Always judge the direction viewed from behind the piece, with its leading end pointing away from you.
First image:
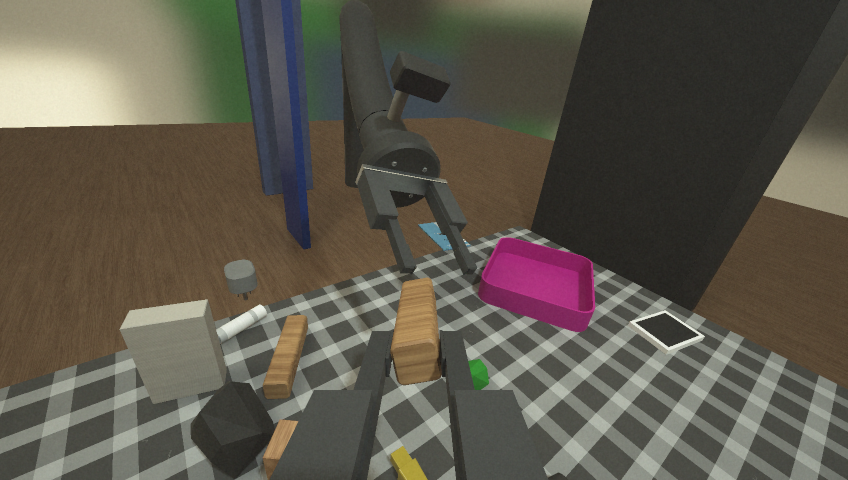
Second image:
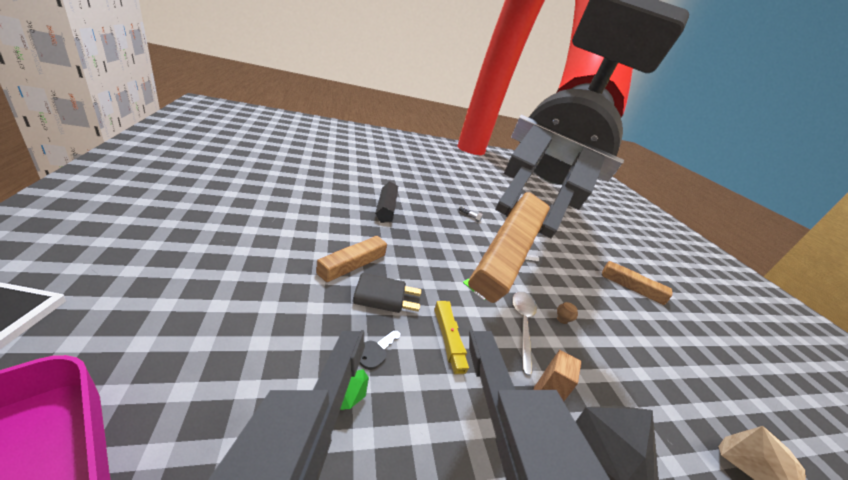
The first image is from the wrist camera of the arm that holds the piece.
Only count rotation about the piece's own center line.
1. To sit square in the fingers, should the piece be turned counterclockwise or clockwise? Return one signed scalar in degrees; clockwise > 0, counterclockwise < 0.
+11
